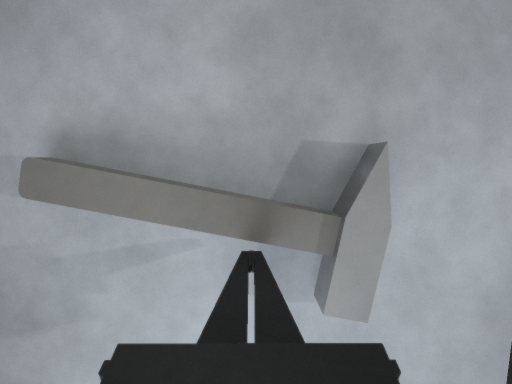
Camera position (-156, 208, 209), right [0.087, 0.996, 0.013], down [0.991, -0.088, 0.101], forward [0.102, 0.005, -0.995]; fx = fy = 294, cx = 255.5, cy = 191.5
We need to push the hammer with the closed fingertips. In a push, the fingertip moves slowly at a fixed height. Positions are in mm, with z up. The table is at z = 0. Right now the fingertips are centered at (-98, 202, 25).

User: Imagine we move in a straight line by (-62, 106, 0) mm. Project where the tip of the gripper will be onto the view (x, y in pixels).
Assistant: (411, 143)

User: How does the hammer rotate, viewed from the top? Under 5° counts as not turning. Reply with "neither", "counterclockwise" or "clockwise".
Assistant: clockwise

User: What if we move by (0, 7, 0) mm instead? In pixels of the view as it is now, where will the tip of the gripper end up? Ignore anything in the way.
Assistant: (262, 252)
